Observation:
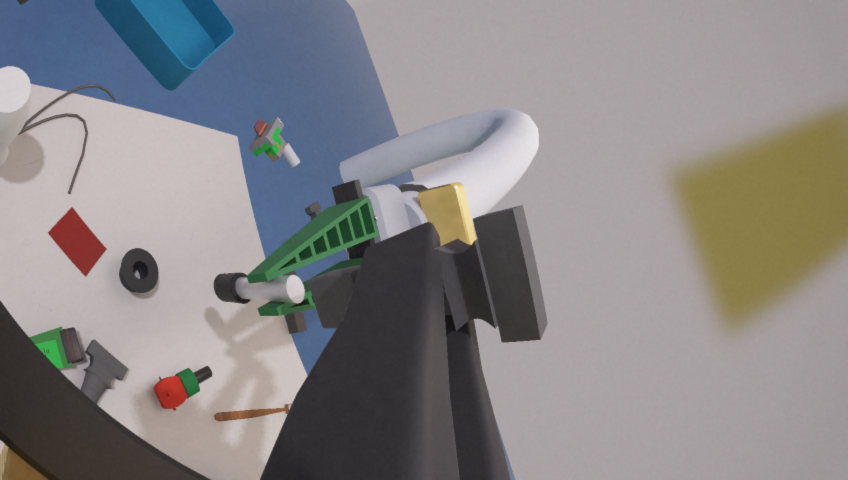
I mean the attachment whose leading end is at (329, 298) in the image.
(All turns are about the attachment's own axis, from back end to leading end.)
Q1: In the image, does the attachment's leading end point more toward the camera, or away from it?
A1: away

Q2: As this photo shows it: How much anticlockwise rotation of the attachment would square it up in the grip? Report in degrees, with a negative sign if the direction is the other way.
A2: 30

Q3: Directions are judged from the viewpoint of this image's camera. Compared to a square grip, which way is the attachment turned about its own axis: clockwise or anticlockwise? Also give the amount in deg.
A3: clockwise, 30 degrees
